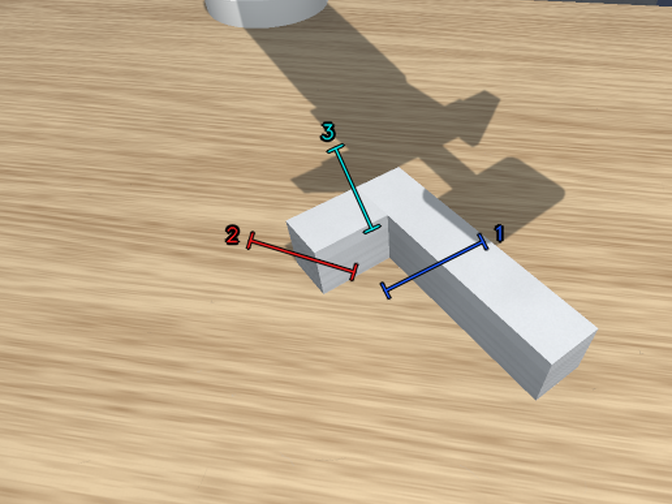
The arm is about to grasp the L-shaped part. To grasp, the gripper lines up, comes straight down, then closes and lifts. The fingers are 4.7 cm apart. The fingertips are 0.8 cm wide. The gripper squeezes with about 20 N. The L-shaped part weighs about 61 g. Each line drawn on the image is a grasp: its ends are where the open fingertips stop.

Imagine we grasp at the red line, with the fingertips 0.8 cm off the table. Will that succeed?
No
